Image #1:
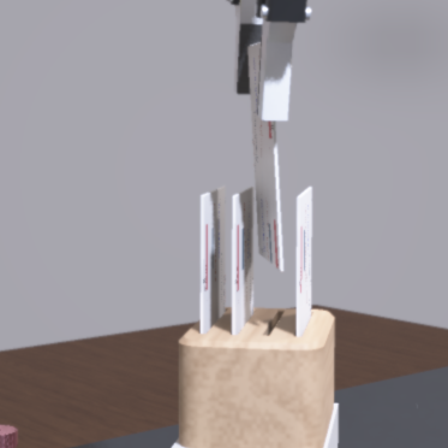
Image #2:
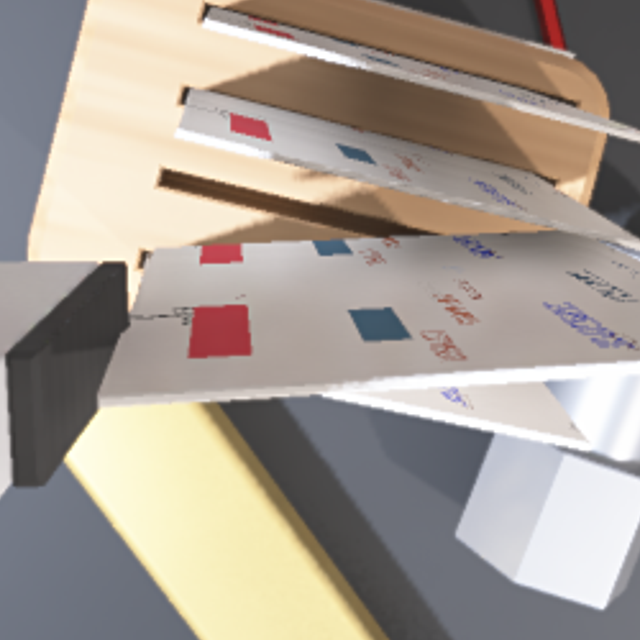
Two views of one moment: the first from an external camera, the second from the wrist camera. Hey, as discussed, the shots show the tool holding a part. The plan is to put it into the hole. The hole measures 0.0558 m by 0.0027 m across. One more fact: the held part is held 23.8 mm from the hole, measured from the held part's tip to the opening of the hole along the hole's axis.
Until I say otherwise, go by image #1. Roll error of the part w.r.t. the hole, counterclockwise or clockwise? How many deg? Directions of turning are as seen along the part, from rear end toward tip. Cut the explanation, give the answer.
Counterclockwise, 16°
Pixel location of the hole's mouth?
[273, 322]
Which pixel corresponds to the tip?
[270, 262]
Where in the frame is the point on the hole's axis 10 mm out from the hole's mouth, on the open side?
[273, 296]
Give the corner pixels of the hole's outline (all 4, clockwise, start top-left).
[277, 310], [284, 310], [268, 335], [261, 335]
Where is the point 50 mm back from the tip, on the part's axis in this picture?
[263, 135]
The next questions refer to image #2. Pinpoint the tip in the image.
[370, 241]
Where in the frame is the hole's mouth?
[352, 222]
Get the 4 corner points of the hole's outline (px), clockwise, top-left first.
[162, 167], [536, 257], [531, 274], [158, 186]
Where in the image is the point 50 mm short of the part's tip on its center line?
[420, 301]
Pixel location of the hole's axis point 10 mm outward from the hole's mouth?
[359, 234]
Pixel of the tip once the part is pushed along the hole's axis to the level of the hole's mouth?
[354, 213]
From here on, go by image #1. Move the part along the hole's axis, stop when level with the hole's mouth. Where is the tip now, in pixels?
[270, 322]
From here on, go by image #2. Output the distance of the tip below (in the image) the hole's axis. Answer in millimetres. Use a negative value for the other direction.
-1.4
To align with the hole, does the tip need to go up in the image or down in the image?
Down
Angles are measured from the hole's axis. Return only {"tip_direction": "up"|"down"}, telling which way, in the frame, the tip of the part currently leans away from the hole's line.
{"tip_direction": "down"}
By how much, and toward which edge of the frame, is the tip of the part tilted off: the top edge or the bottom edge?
3° toward the bottom edge
